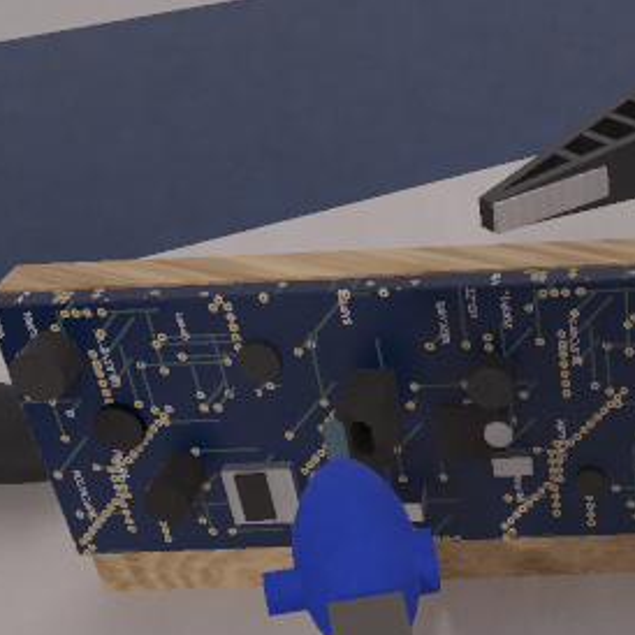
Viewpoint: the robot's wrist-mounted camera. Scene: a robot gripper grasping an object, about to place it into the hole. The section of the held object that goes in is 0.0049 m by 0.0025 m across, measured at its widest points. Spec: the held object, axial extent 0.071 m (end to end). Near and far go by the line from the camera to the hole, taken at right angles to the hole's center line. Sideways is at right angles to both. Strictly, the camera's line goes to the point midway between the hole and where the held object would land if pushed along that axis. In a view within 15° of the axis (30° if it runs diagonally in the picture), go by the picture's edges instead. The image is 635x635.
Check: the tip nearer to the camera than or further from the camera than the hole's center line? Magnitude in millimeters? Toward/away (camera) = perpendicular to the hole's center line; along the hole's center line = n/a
3.9 mm nearer
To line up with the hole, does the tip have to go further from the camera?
Yes
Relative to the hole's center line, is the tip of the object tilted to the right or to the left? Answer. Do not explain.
Left
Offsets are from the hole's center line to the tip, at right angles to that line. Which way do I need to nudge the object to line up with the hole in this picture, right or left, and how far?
Right, 3.3 mm
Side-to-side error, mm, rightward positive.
-3.3 mm
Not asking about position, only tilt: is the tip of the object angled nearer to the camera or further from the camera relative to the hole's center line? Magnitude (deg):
7° further
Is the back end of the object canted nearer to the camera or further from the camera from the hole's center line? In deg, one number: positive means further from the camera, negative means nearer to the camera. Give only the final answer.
-7
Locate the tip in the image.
(334, 436)
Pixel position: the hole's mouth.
(362, 439)
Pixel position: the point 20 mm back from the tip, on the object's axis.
(350, 525)
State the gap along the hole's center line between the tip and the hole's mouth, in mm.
7.6
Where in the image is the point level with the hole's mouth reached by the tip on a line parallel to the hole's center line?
(346, 405)
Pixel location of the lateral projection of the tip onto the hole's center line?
(351, 471)
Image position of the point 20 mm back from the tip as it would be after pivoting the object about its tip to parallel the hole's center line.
(298, 532)
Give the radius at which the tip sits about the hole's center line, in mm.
5.1
